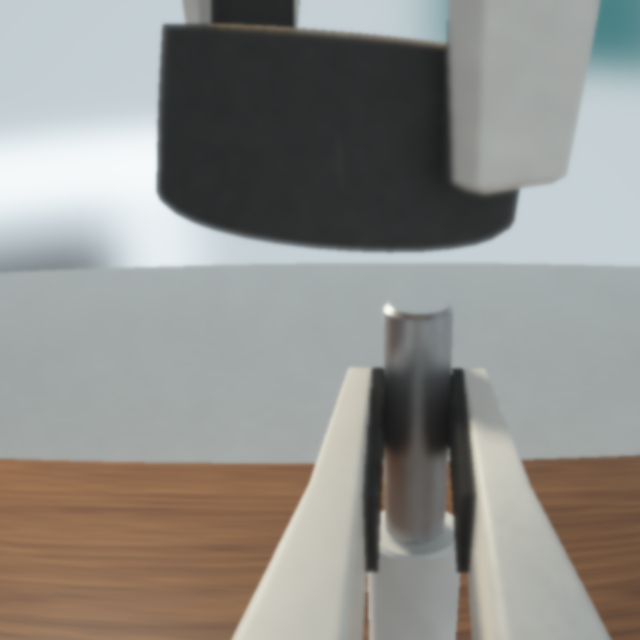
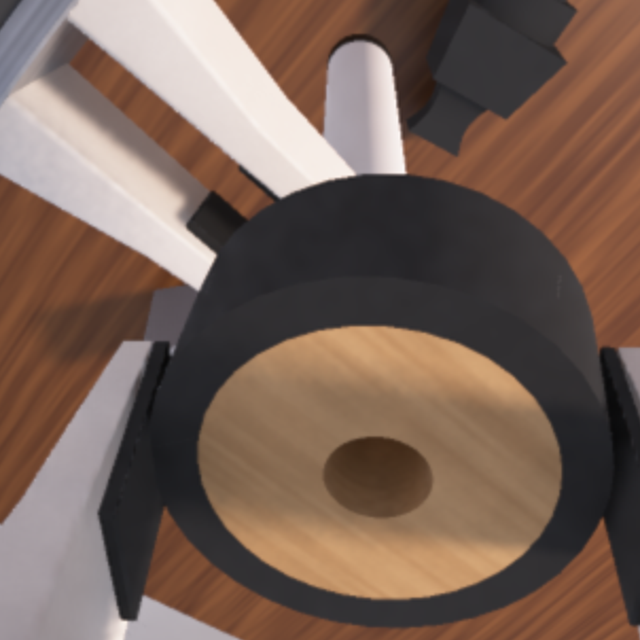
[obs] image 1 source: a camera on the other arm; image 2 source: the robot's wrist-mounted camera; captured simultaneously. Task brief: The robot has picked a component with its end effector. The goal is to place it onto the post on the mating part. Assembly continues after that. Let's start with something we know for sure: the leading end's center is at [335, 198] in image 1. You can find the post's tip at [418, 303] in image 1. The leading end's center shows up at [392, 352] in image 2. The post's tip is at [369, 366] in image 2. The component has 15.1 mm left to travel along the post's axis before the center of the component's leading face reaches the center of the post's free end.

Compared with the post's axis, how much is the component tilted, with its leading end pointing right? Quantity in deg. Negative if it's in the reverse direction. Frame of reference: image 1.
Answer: -6
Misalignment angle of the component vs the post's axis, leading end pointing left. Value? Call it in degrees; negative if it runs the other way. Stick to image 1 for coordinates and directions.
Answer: 6
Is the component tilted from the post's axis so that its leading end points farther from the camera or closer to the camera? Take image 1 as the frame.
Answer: Farther
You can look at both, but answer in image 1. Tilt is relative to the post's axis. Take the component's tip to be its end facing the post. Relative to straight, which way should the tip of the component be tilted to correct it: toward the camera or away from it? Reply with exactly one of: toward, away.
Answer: toward
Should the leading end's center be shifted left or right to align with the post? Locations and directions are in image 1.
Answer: Right
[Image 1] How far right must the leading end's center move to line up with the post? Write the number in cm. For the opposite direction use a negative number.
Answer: 1.02
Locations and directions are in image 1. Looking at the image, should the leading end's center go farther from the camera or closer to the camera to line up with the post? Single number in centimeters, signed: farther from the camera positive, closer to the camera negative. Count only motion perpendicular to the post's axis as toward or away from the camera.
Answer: 0.59
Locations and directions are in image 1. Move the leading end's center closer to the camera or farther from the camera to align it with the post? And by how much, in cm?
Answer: Farther, 0.59 cm
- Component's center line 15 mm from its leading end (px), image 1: [348, 72]
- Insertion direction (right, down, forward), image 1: [-0.01, 0.92, 0.40]
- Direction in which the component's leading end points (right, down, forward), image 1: [-0.12, 0.89, 0.44]
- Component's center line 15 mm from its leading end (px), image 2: [381, 446]
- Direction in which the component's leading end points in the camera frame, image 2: [0.09, -0.58, 0.81]
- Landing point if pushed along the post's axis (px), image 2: [388, 283]
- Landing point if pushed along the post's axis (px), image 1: [338, 319]
